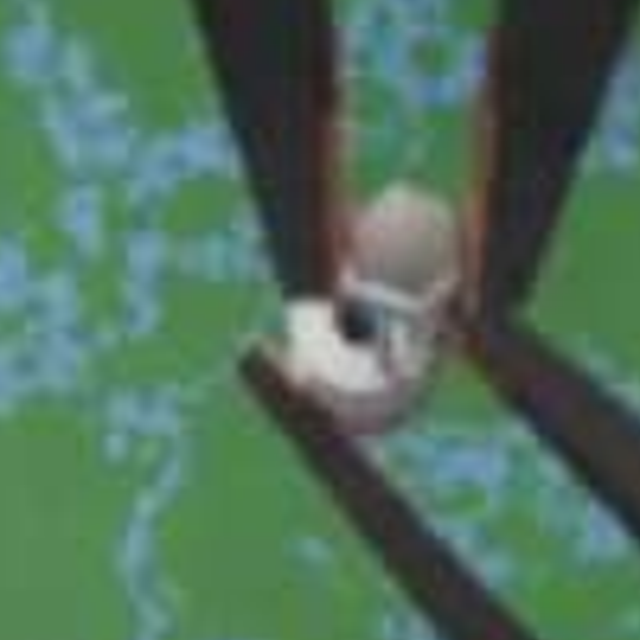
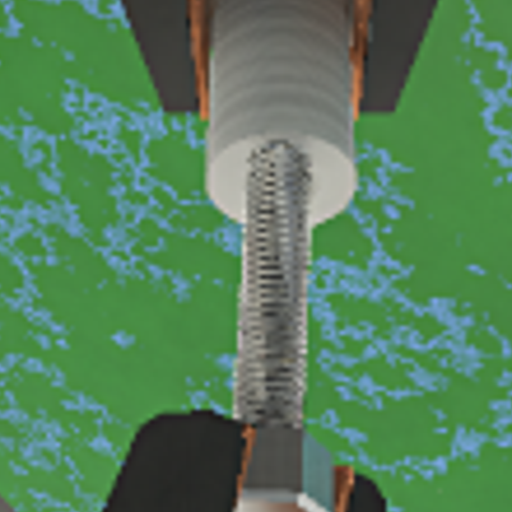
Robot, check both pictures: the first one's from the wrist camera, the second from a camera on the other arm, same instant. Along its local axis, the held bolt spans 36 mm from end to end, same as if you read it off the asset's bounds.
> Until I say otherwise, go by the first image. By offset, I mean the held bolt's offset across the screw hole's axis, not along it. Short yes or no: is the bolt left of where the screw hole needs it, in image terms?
No
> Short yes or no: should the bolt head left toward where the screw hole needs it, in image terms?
Yes
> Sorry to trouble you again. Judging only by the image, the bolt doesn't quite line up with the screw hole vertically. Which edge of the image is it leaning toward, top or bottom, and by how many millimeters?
Bottom, 4 mm
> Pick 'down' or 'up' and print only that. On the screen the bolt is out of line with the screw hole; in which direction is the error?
down
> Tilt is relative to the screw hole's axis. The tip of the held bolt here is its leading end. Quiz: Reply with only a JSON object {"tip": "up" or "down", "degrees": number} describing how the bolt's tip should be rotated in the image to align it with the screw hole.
{"tip": "up", "degrees": 3}
